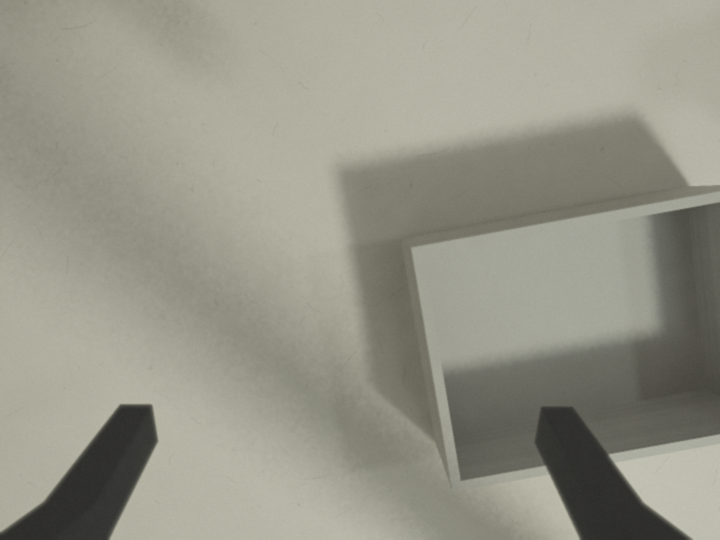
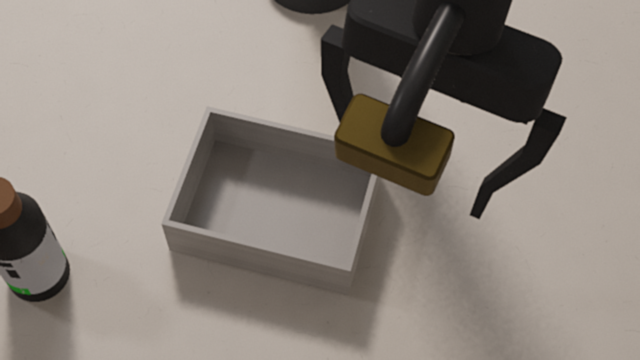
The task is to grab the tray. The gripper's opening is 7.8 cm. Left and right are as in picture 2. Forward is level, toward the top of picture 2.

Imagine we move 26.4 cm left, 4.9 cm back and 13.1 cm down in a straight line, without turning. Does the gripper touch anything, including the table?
Yes
